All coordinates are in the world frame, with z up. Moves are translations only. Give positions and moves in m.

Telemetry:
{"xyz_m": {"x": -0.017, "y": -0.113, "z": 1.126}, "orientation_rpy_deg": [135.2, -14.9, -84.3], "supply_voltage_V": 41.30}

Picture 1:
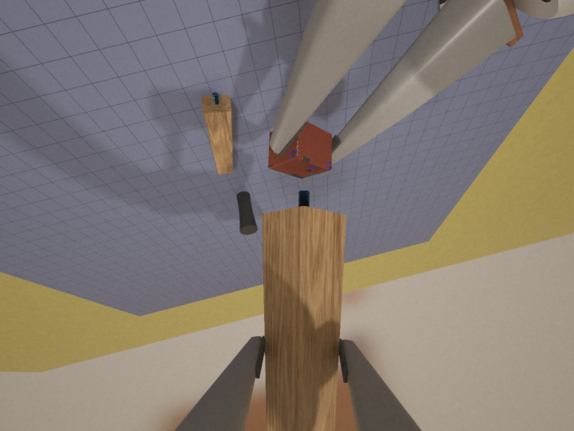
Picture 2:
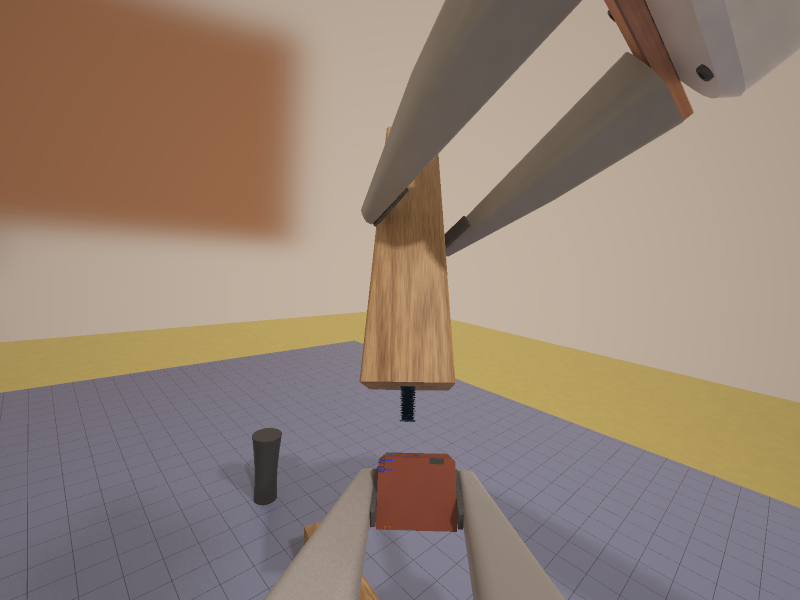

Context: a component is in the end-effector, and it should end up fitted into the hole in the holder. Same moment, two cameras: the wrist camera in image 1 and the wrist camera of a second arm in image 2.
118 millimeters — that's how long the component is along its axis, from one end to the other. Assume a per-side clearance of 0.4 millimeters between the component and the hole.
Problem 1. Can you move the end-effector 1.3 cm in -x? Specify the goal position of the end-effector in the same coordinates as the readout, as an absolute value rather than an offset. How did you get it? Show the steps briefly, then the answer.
Now at {"x": -0.017, "y": -0.113, "z": 1.126}
Move by {"x": -0.013, "y": 0.000, "z": 0.000}
x: -0.017 - 0.013 = -0.030
y: -0.113 + 0.000 = -0.113
z: 1.126 + 0.000 = 1.126
Answer: {"x": -0.030, "y": -0.113, "z": 1.126}
